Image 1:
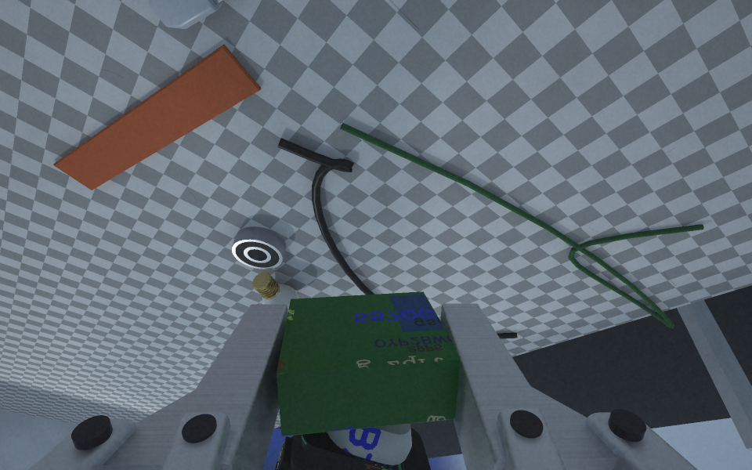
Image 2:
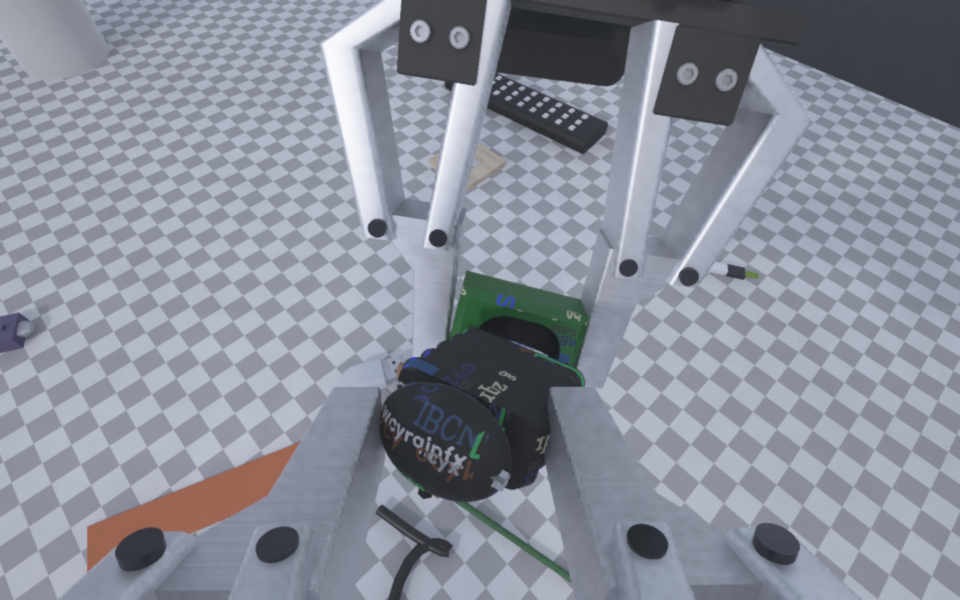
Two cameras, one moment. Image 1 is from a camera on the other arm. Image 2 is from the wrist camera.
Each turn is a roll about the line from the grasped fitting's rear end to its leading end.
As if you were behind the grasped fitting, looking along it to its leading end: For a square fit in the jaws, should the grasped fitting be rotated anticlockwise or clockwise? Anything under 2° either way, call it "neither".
Anticlockwise

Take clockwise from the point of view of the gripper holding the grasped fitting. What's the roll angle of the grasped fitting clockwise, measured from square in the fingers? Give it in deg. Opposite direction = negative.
14

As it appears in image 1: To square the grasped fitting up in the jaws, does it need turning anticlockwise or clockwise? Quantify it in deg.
Clockwise, 14°

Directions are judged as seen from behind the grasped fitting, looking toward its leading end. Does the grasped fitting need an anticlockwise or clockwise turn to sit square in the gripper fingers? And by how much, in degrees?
Anticlockwise, 14°
